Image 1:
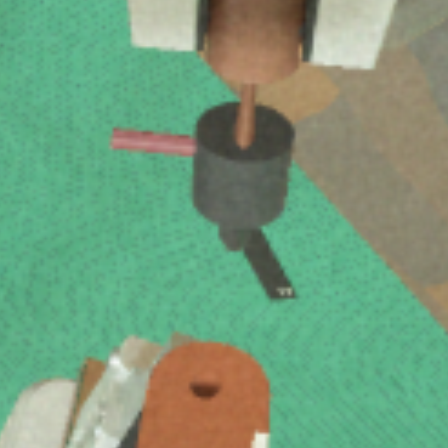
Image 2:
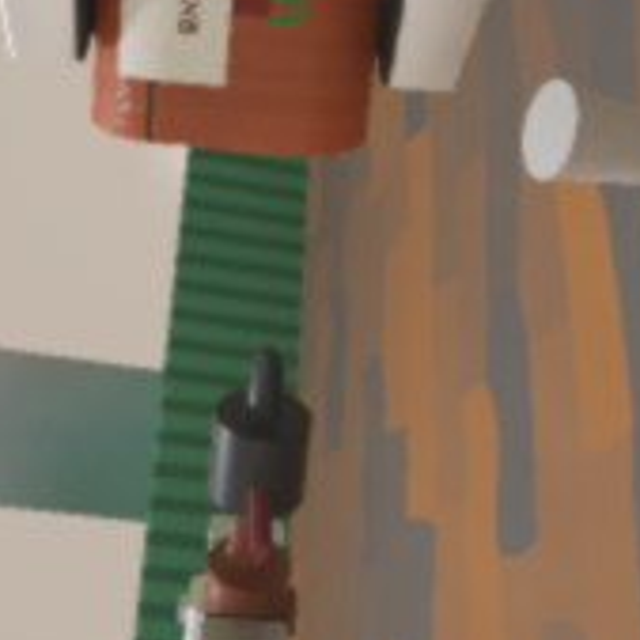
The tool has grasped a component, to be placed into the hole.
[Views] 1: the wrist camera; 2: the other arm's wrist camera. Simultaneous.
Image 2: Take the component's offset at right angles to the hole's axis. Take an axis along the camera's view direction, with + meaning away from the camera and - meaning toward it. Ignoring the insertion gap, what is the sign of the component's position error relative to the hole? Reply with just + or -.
+
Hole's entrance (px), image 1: [205, 386]
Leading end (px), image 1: [233, 246]
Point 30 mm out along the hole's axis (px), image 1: [219, 229]
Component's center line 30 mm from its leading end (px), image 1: [253, 47]
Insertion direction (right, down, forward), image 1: [-0.07, 0.83, 0.55]
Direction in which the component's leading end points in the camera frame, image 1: [-0.07, 0.83, 0.55]
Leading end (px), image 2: [269, 350]
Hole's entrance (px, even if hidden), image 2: [289, 132]
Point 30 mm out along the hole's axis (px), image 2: [265, 381]
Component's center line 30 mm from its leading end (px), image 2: [248, 570]
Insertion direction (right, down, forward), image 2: [0.08, -0.97, -0.25]
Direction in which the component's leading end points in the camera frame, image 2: [0.08, -0.97, -0.25]
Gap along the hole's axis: 27.1 mm
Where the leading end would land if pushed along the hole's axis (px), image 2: [290, 127]
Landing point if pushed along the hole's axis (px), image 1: [219, 386]

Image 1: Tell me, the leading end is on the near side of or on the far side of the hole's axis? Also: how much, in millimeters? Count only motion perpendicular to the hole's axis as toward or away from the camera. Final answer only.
Far side, 0.2 mm
